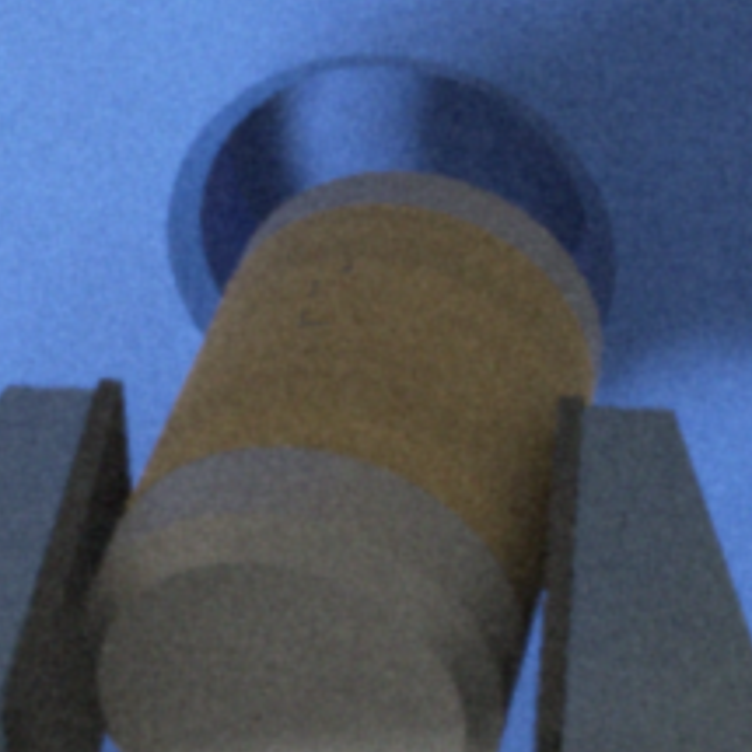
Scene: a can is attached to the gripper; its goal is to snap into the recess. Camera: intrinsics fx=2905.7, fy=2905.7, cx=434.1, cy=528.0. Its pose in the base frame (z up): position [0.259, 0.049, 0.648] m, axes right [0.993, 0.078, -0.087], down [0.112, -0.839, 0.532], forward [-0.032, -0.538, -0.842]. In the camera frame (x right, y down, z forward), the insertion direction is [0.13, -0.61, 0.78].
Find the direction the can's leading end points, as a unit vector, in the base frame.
[0.10, 0.11, -0.99]

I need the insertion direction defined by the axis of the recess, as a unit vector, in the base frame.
[0.04, 0.10, -0.99]

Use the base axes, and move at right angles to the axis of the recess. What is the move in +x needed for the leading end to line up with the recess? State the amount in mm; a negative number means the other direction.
-3.0

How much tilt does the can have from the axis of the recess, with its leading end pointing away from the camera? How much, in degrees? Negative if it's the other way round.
-1

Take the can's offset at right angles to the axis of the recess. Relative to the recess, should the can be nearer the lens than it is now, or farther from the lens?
Nearer

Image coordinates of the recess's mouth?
(389, 256)

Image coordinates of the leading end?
(421, 318)

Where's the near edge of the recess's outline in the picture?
(431, 88)

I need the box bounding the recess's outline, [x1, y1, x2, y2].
[194, 81, 587, 417]

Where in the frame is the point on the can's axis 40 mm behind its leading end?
(286, 692)

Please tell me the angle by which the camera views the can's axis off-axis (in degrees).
36°

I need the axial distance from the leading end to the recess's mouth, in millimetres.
3.9 mm

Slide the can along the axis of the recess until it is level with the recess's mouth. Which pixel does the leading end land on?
(429, 287)

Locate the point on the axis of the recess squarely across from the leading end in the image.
(381, 286)
